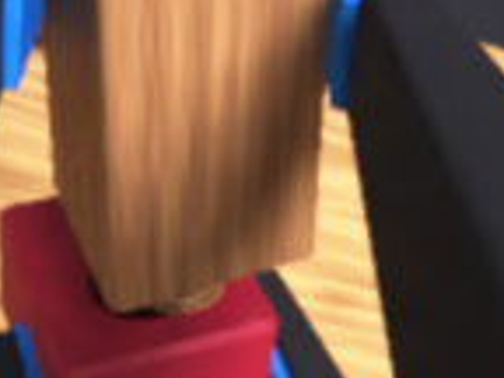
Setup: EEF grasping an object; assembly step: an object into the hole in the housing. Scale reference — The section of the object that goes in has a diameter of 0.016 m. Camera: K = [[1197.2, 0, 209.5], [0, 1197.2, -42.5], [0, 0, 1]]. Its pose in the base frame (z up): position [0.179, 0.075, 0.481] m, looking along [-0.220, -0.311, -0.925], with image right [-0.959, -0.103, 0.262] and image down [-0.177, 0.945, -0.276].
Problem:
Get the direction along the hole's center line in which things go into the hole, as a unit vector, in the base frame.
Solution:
[-0.19, 0.69, -0.70]
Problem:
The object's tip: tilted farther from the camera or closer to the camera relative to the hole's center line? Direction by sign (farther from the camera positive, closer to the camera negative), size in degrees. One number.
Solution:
0.7
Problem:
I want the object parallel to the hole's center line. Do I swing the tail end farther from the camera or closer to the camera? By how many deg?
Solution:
farther, 0.7°
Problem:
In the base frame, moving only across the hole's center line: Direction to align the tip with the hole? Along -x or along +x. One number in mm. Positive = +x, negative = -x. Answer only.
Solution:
6.5
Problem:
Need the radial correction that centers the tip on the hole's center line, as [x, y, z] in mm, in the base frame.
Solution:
[6.5, 0.1, -1.7]
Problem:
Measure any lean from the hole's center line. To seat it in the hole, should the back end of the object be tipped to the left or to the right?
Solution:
right
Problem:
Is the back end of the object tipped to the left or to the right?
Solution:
left
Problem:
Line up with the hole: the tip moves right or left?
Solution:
left
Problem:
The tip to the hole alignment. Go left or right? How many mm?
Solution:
left, 6.7 mm
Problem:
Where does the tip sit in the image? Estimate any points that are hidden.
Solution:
[179, 280]
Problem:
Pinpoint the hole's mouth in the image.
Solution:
[138, 282]
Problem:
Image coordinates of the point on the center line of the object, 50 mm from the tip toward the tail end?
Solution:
[178, 23]
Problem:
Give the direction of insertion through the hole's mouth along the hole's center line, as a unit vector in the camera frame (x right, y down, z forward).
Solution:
[-0.07, 0.88, 0.48]
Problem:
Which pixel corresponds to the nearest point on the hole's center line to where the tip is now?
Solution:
[139, 277]
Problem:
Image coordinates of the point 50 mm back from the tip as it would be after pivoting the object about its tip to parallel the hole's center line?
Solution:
[199, 22]
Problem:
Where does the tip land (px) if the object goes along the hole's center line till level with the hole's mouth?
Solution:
[179, 286]
